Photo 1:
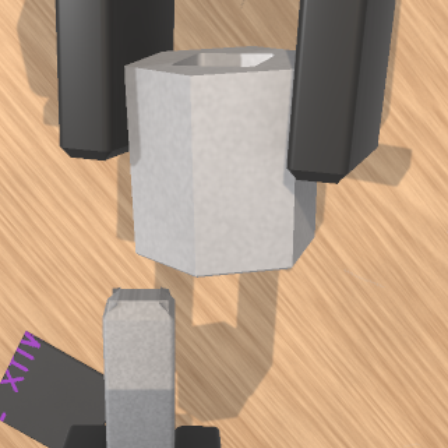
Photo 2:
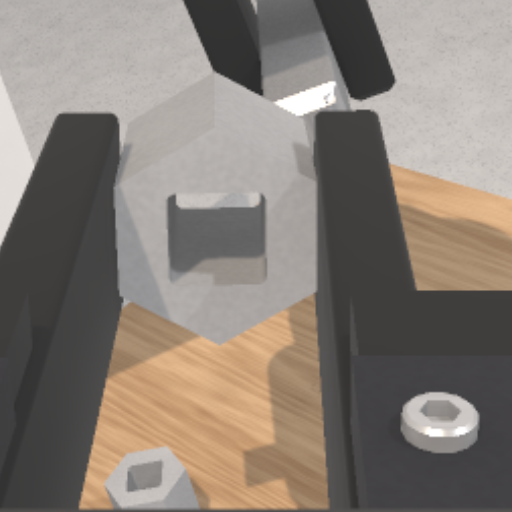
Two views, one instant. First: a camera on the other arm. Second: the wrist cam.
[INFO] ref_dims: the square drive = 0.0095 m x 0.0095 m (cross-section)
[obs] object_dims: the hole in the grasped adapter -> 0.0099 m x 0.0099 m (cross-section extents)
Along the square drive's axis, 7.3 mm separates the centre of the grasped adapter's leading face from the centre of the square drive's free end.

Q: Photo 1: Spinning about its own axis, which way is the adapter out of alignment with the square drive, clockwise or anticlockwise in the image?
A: It's out clockwise.
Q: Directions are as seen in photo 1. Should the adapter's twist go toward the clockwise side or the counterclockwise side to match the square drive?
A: counterclockwise
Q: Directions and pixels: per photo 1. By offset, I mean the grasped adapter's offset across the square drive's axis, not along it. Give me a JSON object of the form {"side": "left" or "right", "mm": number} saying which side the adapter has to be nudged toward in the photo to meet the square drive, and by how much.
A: {"side": "left", "mm": 11.3}
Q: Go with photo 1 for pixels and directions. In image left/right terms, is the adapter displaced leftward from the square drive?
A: No
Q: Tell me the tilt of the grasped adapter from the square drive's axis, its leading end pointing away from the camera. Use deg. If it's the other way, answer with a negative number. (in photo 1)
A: 4
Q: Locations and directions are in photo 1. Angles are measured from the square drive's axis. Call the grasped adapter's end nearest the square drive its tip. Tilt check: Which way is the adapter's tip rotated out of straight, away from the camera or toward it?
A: The tip is rotated 4° away from the camera.
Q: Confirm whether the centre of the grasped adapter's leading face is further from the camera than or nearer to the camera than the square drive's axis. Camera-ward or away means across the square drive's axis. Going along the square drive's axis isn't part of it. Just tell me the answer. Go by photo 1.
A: Nearer
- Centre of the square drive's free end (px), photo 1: (139, 294)
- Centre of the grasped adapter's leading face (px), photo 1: (226, 247)
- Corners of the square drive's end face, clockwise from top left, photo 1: (112, 286), (169, 286), (167, 303), (108, 303)
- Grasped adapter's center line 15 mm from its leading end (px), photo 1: (225, 125)
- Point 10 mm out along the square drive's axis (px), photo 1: (138, 220)
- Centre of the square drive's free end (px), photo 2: (312, 133)
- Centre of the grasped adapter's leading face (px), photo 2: (217, 167)
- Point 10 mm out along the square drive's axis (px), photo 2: (318, 166)
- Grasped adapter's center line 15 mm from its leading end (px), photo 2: (217, 213)
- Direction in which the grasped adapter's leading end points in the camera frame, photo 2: [-0.01, -0.30, 0.95]
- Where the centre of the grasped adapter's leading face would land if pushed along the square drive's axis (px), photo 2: (217, 143)
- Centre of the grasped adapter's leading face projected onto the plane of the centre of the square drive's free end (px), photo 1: (224, 301)
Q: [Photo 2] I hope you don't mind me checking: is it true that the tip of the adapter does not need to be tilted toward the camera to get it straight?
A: No
